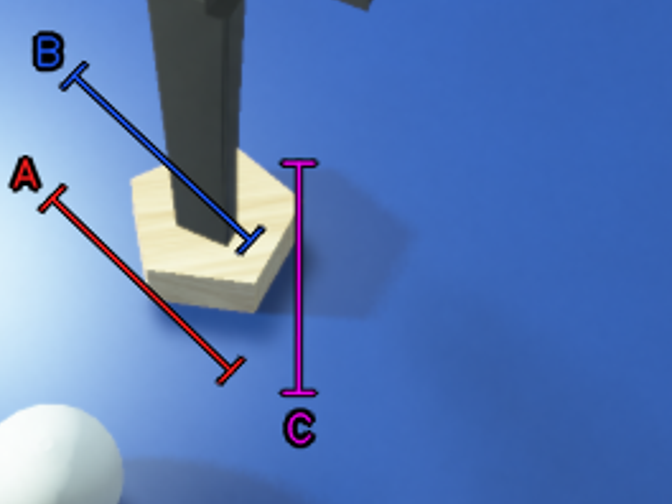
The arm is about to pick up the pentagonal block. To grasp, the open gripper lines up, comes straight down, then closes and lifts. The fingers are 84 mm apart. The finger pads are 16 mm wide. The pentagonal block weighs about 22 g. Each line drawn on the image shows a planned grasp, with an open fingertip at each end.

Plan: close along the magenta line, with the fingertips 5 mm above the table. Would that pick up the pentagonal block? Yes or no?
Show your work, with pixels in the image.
Open fingertips: (298, 392) and (298, 163)
Way in: clear.
The fingers overlap it by 14 mm from their tips.
They only catch its edge, so the first finger pushes it aside.
Answer: No
